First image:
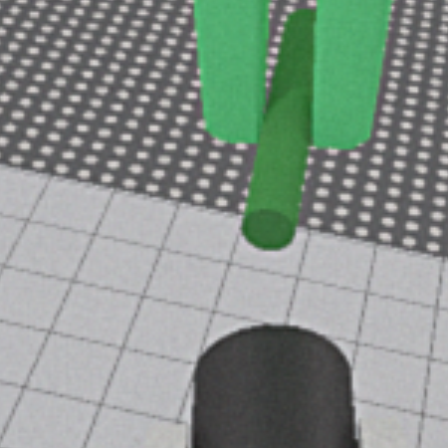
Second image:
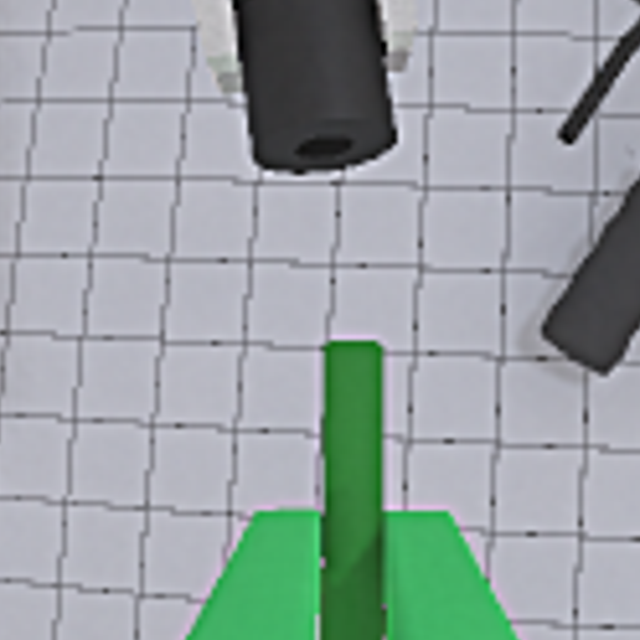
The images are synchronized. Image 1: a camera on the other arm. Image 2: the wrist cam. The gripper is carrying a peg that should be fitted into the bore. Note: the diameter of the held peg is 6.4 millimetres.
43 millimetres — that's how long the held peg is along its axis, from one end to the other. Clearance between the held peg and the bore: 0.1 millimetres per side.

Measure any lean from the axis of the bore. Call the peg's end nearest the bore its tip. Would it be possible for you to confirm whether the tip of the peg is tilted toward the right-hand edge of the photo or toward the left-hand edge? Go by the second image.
It is tilted toward the right-hand edge.
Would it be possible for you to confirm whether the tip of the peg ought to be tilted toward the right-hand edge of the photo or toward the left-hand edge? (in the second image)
It ought to be tilted toward the left-hand edge.
